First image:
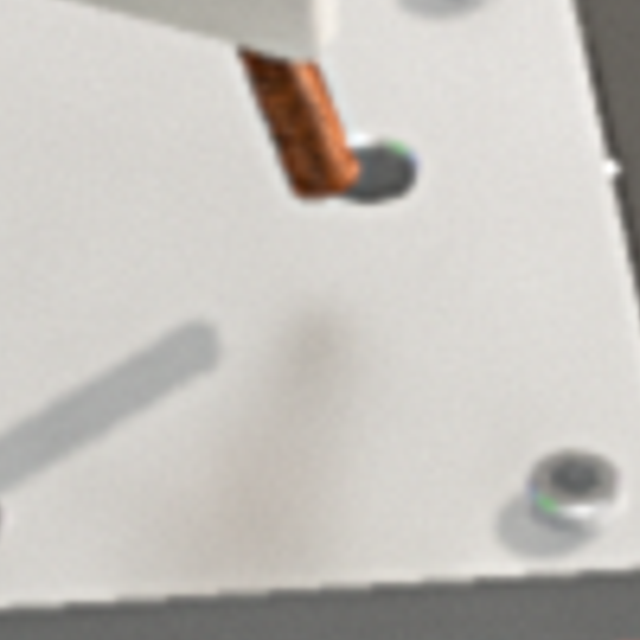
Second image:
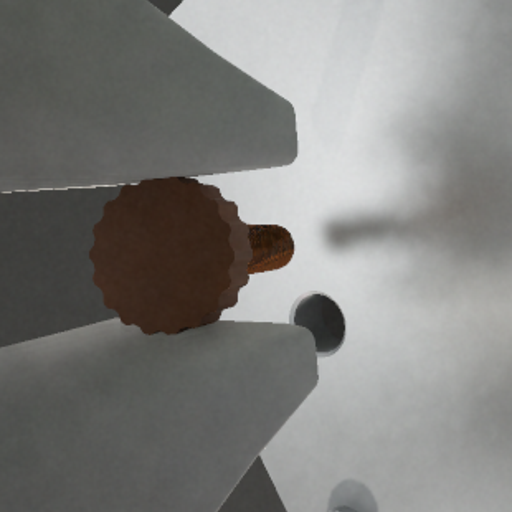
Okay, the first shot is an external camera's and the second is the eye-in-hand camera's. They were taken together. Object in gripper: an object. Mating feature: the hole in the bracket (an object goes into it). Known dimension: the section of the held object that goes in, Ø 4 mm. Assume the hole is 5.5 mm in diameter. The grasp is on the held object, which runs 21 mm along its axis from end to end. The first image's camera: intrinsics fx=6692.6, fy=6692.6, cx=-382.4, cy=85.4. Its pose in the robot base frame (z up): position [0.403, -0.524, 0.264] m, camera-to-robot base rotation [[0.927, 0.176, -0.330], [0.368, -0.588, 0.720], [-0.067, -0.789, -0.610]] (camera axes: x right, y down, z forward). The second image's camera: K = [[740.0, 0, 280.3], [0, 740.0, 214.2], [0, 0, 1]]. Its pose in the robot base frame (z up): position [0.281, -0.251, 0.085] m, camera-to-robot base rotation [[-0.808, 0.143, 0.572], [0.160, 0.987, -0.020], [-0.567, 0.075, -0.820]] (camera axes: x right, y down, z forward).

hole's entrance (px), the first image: (368, 169)
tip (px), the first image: (324, 180)
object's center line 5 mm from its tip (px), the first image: (297, 110)
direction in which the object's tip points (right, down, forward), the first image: [0.35, 0.78, 0.52]
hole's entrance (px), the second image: (316, 324)
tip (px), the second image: (273, 247)
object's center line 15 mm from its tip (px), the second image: (200, 252)
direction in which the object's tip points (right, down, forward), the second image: [0.32, 0.02, 0.95]
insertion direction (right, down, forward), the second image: [0.57, -0.08, 0.82]
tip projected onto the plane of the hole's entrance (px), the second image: (305, 241)
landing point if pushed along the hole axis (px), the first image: (325, 251)
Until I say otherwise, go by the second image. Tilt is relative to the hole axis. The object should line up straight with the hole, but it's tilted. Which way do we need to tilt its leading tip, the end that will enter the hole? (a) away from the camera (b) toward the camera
b
